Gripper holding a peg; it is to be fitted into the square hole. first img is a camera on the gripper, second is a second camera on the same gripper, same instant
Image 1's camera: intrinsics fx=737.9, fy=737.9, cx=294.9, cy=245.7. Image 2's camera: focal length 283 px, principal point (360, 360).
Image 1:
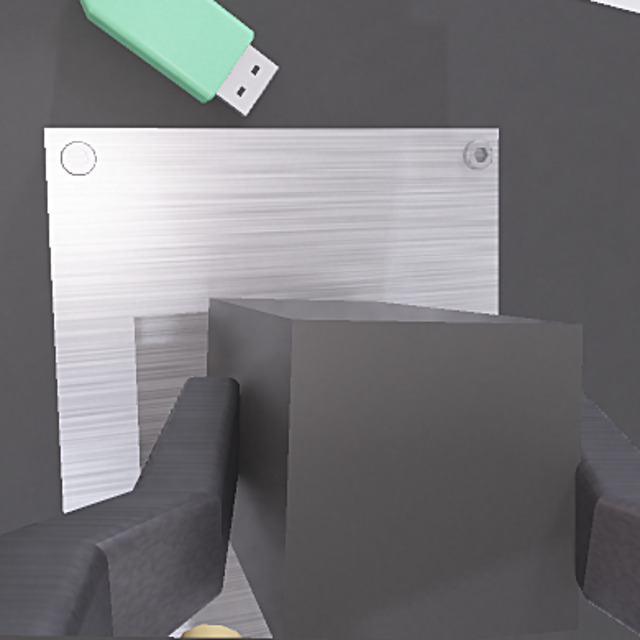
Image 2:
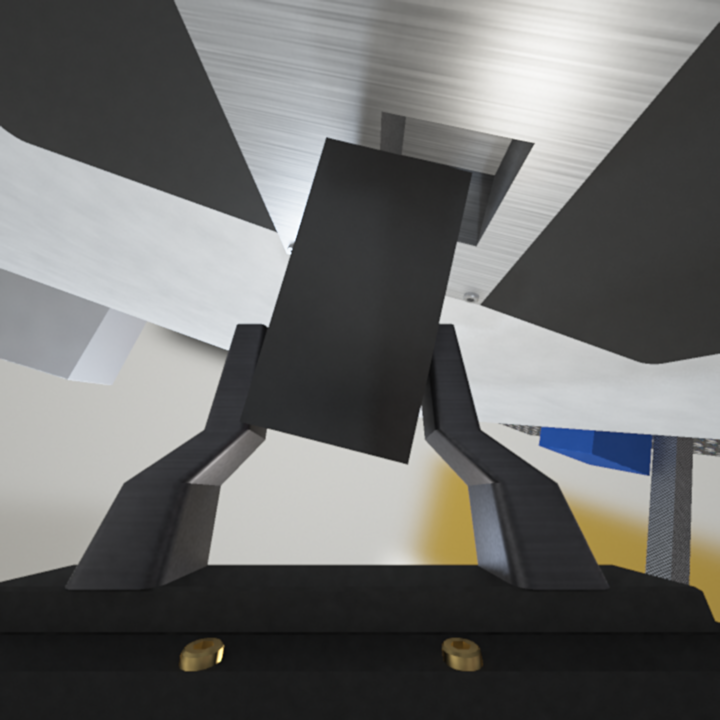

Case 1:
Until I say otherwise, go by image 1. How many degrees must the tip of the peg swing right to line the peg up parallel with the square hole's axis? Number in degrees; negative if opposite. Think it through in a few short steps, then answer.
Tip at (294, 388)
50 mm back along its center line: (389, 448)
If it were straight, that would be at (412, 489)
The difference has a component of 22.4 px left
At about 7.14 px/mm, that's 22.4 / 7.14 = 3.1 mm
Its rear end leans asin(3.1 / 50) = 4° that way, so its tip points right
Answer: -4

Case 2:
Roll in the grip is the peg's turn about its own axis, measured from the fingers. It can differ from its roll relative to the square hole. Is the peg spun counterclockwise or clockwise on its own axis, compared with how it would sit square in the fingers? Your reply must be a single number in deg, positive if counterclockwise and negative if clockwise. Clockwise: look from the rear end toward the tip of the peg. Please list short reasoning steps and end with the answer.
Across its tip, its midline runs from (291, 477) to (296, 299)
Square in the fingers, that would run from (293, 477) to (294, 299)
So it's rolled about 1° clockwise
Answer: -1

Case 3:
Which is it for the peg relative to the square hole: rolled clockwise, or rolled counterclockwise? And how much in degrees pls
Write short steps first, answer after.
Across its tip, its midline runs from (291, 477) to (296, 299)
Matched to the square hole, that would run from (298, 476) to (289, 299)
So it's rolled about 5° clockwise
Answer: Clockwise, 5 degrees

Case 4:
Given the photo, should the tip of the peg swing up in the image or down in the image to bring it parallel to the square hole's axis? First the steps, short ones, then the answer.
Tip at (294, 388)
50 mm back along its center line: (389, 448)
If it were straight, that would be at (412, 489)
The difference has a component of 42.7 px up in the image
At about 7.58 px/mm, that's 42.7 / 7.58 = 5.6 mm
Its rear end leans asin(5.6 / 50) = 6° that way, so its tip points down in the image
Answer: Up

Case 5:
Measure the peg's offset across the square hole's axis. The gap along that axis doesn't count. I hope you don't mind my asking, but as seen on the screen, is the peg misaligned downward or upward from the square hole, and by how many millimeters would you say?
Upward, 2.4 mm

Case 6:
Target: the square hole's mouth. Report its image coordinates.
(226, 396)

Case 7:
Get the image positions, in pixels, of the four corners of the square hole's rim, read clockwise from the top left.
(133, 316), (307, 304), (310, 469), (140, 494)

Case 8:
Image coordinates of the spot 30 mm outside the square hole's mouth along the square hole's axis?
(267, 448)

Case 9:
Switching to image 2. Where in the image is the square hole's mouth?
(437, 191)

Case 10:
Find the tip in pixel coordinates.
(389, 205)

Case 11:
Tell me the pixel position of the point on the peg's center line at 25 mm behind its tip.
(368, 286)

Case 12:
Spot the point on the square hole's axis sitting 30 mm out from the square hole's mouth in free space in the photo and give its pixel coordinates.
(409, 283)

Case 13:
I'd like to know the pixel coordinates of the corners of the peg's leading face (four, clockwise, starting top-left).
(326, 136), (472, 172), (431, 250), (335, 226)

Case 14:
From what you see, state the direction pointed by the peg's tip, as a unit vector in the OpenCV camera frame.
[0.24, -0.96, 0.13]

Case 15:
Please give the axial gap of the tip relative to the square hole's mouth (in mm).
6.2 mm

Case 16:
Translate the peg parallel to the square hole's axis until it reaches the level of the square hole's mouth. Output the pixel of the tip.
(395, 188)

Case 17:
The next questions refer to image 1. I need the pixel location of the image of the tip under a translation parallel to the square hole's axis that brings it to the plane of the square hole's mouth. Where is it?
(284, 379)

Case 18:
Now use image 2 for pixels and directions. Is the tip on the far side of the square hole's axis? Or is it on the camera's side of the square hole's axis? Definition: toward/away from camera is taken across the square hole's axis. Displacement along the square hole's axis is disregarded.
Far side
